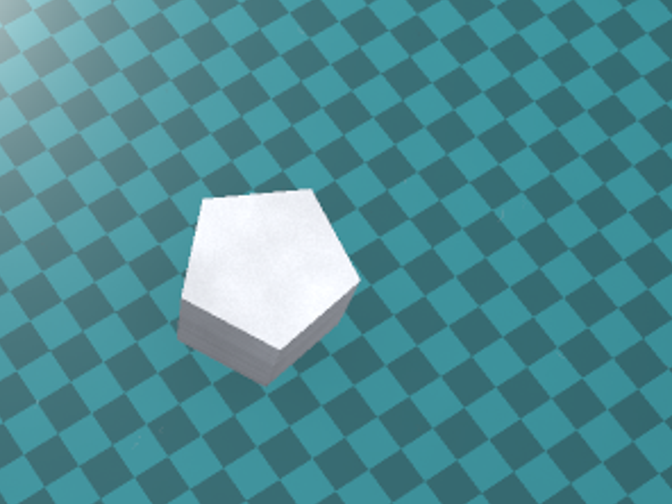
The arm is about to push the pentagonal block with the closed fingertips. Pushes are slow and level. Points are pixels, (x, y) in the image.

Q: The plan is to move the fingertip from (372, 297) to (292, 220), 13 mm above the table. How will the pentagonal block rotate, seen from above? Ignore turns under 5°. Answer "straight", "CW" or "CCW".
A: CCW
